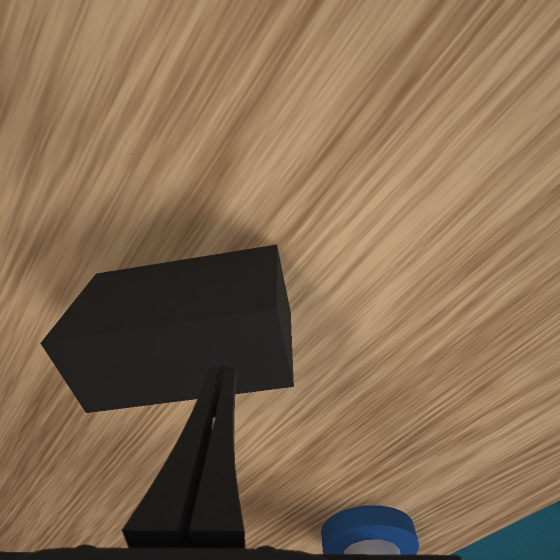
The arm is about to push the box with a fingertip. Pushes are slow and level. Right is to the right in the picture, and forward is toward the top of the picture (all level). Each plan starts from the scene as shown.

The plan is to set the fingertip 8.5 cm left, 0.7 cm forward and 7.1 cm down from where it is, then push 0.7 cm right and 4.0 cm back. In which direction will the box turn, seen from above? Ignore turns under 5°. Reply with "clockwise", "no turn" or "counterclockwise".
counterclockwise

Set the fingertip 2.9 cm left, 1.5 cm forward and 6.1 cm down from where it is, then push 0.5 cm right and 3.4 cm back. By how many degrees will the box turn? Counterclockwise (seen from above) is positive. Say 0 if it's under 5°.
-13

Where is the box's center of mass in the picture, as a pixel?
(185, 325)

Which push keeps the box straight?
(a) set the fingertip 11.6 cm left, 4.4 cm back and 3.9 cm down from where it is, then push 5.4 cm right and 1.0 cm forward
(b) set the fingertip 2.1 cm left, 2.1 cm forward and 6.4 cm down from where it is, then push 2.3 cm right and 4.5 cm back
(a)

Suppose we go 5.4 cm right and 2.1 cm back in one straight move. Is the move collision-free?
Yes

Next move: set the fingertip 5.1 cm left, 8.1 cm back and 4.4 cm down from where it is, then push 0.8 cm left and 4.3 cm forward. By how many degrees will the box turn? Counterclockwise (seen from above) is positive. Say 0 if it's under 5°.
-20

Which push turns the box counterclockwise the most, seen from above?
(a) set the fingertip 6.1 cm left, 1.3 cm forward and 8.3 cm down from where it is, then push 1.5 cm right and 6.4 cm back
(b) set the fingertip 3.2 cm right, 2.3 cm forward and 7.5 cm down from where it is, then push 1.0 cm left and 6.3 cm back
(a)

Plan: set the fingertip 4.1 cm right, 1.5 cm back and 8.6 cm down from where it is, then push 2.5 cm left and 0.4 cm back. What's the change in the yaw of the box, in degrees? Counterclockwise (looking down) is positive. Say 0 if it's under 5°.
0
